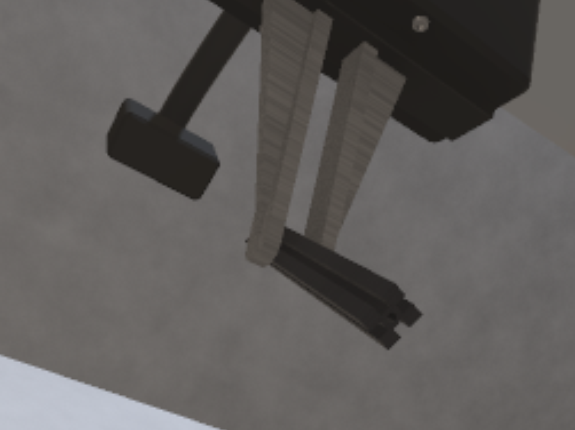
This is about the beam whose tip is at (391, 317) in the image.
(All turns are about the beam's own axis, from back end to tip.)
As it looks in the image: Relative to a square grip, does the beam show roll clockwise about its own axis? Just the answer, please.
Yes
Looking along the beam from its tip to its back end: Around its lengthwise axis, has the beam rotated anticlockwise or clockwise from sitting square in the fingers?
Clockwise
